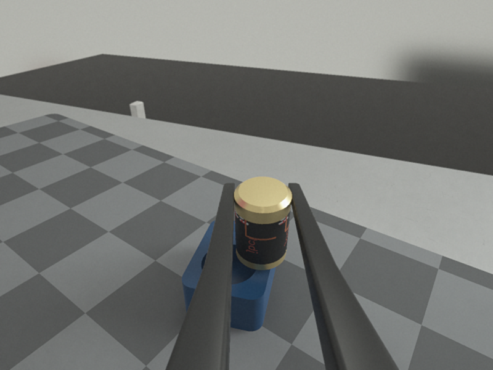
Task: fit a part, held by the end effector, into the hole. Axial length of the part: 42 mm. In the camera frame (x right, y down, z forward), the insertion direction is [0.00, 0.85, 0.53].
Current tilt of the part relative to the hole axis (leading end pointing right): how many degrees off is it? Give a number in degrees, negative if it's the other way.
1

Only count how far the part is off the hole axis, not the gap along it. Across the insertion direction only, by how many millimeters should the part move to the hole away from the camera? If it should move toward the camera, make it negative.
-6.8 mm

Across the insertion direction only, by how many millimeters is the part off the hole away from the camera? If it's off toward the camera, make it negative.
+6.8 mm

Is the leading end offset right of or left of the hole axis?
right

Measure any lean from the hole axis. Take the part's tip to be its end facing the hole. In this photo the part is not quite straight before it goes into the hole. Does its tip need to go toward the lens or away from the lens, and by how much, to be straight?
Toward the lens, 5°

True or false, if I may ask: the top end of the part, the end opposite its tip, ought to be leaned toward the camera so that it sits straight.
False
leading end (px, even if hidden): (260, 252)
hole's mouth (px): (229, 263)
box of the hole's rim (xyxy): [201, 244, 257, 284]
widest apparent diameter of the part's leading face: 42 px
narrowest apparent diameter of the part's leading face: 32 px
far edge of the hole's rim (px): (230, 244)
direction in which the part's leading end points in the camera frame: [0.01, 0.79, 0.61]
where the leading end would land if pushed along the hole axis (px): (260, 254)
